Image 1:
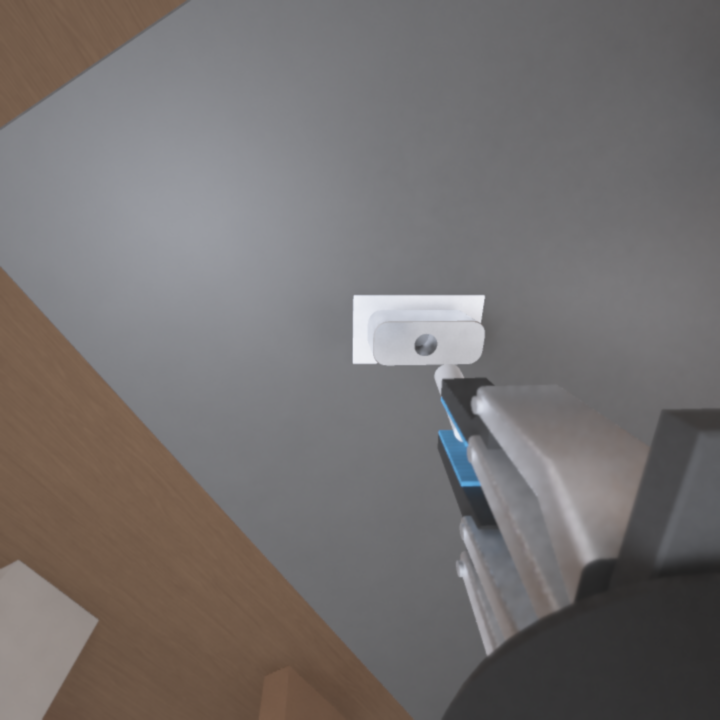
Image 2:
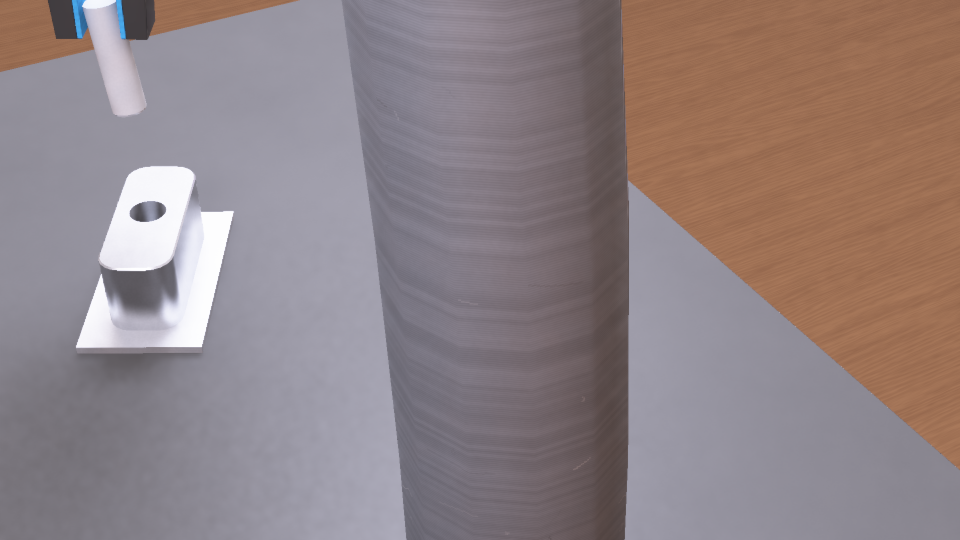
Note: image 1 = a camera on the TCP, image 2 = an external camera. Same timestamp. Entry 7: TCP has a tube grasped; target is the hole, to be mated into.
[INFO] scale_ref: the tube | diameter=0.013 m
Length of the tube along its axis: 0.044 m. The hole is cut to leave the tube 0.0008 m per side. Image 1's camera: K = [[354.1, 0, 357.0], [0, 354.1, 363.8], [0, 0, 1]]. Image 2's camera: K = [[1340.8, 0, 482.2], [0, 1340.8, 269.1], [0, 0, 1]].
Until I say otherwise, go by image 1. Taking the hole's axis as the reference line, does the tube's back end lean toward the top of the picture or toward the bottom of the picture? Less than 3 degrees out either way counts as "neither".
Down
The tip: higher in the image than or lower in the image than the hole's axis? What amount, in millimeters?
Lower, 0.1 mm
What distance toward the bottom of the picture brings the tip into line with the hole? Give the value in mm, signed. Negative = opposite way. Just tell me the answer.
-0.1
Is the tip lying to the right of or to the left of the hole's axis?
Left
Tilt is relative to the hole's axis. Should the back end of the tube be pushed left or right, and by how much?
Right, 6°
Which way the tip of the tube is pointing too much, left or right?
It points too much to the right.
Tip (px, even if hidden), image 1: [447, 374]
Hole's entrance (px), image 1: [425, 345]
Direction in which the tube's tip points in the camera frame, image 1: [0.01, -0.47, 0.88]
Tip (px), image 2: [130, 110]
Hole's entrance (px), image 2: [147, 211]
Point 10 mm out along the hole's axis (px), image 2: [144, 190]
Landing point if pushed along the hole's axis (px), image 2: [148, 209]
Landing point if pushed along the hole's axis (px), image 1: [423, 345]
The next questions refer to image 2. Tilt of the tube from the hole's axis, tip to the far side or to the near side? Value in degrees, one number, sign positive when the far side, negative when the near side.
-7
